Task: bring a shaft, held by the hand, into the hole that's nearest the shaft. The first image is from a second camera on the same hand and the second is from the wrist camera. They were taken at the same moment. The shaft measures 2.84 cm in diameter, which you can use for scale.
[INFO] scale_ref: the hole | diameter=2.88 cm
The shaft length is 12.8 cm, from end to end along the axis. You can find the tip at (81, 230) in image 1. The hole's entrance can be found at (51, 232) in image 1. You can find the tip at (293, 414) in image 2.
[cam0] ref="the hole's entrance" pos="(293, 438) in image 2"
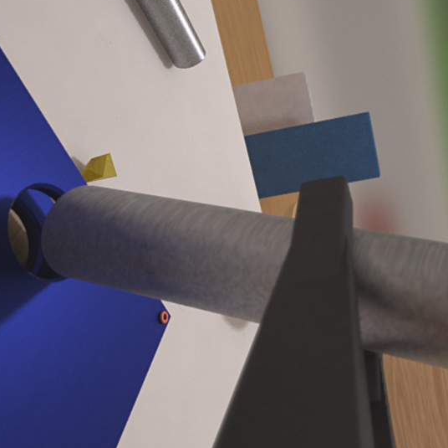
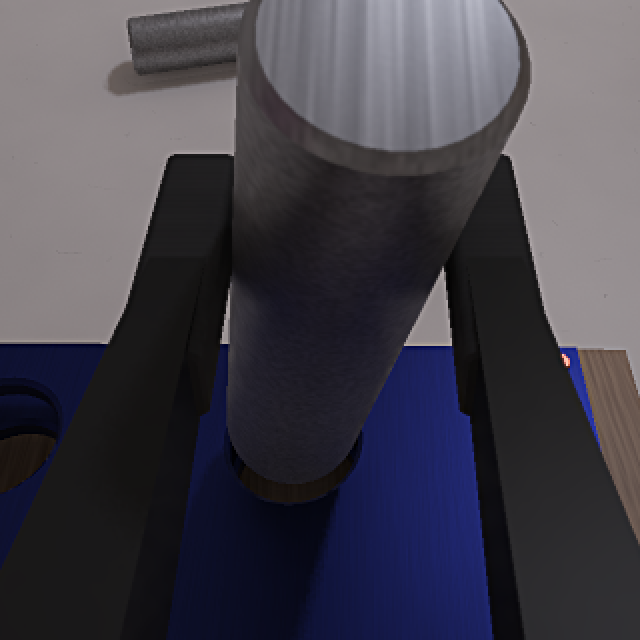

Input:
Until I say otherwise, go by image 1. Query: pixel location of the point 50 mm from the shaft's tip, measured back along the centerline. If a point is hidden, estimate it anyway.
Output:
(222, 259)

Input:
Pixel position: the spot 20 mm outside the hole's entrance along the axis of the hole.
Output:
(110, 221)

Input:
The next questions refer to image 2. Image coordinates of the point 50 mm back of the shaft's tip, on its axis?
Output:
(314, 331)

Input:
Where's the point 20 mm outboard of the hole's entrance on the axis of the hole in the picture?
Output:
(289, 381)

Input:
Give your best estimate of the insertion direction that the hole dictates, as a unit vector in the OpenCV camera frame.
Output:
[0.00, 0.82, 0.58]

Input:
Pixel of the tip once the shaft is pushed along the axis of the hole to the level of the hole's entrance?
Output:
(295, 443)

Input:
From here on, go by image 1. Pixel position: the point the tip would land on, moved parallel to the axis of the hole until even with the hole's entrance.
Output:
(49, 236)

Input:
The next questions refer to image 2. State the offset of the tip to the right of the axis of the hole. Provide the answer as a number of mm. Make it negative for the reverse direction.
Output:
0

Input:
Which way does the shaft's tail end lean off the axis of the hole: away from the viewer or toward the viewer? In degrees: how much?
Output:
toward, 20°

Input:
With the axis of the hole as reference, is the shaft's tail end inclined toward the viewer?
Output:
yes

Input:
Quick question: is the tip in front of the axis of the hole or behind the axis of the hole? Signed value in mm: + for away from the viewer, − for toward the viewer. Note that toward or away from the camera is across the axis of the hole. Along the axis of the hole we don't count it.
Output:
-1

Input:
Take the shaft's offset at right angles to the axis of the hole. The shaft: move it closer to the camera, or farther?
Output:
Farther
